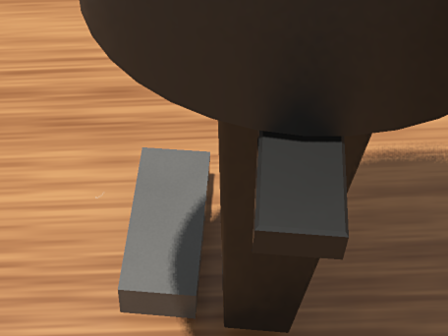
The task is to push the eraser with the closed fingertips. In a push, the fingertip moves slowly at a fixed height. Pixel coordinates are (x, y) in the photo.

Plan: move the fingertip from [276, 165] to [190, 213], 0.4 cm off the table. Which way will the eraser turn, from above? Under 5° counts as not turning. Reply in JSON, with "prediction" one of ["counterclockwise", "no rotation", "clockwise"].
{"prediction": "counterclockwise"}
